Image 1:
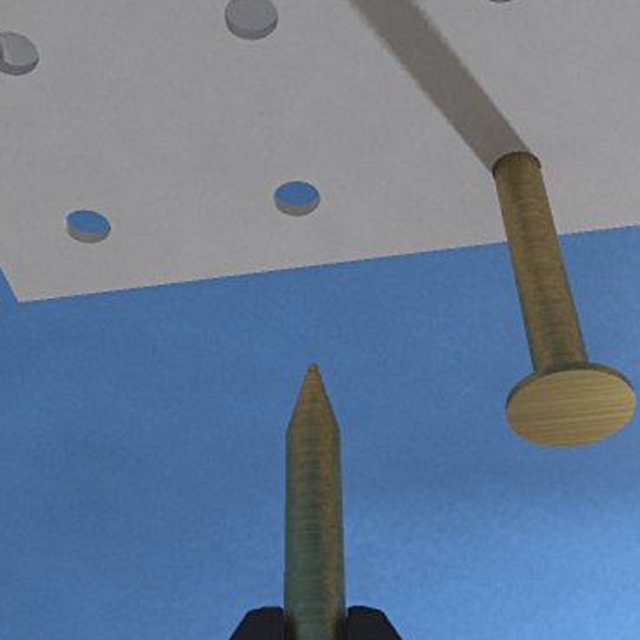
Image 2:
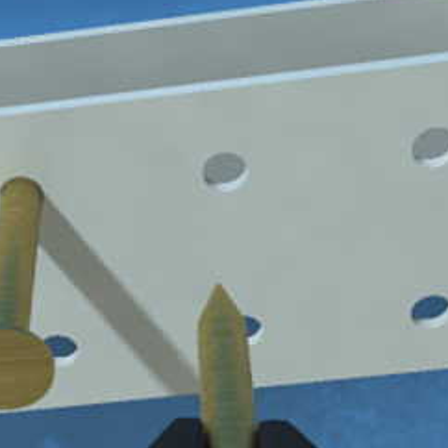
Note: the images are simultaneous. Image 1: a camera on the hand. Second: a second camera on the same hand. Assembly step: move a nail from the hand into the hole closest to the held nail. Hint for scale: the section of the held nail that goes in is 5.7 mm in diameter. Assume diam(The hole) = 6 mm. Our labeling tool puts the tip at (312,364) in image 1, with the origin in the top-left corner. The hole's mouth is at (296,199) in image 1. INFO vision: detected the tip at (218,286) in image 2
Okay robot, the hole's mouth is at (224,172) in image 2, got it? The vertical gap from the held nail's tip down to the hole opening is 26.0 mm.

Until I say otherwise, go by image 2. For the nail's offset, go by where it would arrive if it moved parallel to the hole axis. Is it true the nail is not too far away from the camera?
Yes
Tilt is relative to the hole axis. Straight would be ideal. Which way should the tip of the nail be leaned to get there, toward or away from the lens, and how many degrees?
Toward the lens, 4°
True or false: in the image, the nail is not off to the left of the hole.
False
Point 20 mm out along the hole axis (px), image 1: (295,318)
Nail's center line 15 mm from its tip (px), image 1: (313,491)
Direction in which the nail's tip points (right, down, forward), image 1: [0.00, -0.71, 0.71]
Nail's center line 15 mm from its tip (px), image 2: (224,361)
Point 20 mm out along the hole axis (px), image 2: (231,261)
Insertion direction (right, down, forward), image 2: [0.01, -0.70, 0.71]
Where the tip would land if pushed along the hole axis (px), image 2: (211,167)
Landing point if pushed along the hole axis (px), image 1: (311,202)
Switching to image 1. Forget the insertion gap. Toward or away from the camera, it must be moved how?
Toward the camera
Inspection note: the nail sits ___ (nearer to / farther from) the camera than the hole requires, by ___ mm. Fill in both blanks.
Farther from, 0.7 mm
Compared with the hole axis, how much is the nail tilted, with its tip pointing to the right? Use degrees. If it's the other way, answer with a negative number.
0
